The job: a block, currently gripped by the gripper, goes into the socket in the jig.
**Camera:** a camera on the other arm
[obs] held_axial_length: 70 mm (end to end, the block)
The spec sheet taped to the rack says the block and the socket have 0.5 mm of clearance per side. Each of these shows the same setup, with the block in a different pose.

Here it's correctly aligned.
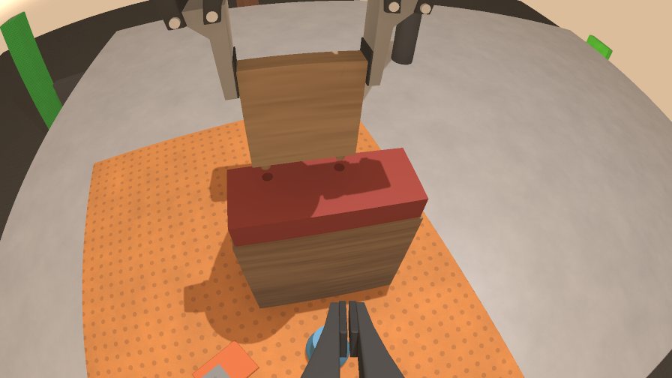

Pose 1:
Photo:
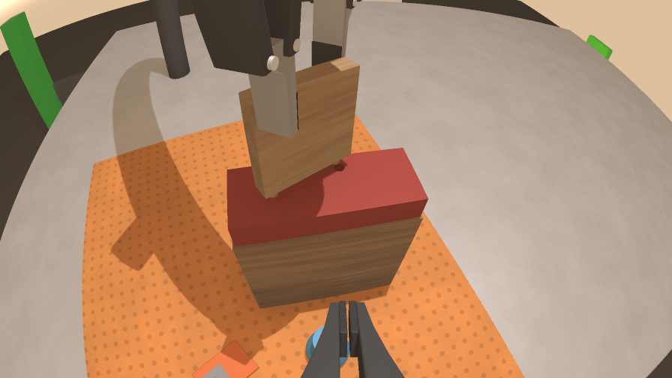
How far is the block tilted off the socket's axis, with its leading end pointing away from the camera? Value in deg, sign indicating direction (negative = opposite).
-1
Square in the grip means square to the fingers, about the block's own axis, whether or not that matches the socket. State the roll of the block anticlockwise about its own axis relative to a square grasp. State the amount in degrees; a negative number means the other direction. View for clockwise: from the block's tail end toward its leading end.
-30
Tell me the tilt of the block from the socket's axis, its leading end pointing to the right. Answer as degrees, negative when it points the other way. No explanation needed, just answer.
0
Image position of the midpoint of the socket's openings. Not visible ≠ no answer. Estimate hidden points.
[303, 171]
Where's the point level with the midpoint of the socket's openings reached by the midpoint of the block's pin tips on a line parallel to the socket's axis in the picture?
[305, 179]
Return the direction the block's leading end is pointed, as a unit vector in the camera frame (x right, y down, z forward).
[-0.05, 0.65, 0.76]
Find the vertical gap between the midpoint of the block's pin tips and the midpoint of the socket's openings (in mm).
2.2

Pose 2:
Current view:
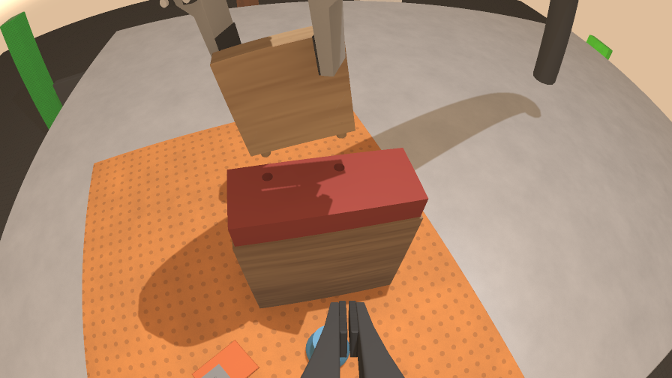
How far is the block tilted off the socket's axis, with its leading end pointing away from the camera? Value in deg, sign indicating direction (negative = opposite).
2
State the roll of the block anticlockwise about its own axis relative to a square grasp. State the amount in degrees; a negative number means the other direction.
30
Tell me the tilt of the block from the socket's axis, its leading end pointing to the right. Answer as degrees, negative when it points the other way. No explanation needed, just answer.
11
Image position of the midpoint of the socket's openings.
[303, 171]
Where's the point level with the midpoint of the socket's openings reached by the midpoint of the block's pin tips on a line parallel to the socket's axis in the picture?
[304, 168]
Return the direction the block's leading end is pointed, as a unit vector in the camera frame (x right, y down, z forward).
[0.12, 0.59, 0.80]
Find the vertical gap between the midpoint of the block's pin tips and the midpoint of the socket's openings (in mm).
20.2

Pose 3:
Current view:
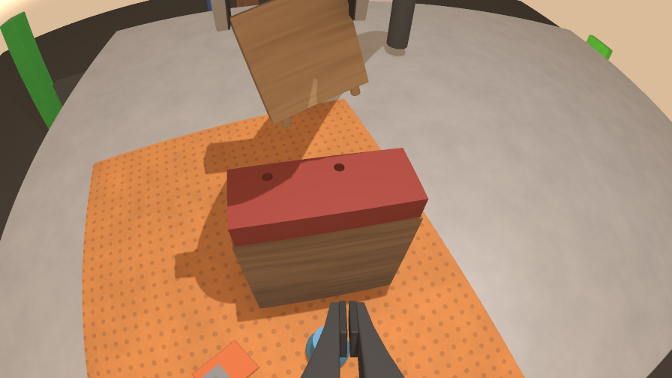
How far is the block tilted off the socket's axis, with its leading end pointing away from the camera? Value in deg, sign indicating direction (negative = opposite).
-11
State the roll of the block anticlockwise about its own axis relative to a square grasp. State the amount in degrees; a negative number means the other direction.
11
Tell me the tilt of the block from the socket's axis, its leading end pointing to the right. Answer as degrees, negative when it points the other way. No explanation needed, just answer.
18
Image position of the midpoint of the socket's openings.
[303, 171]
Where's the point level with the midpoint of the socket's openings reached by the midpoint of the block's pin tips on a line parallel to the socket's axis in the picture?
[321, 151]
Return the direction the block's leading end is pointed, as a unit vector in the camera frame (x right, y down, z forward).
[0.26, 0.73, 0.63]
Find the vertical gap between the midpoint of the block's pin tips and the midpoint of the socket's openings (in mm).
35.3
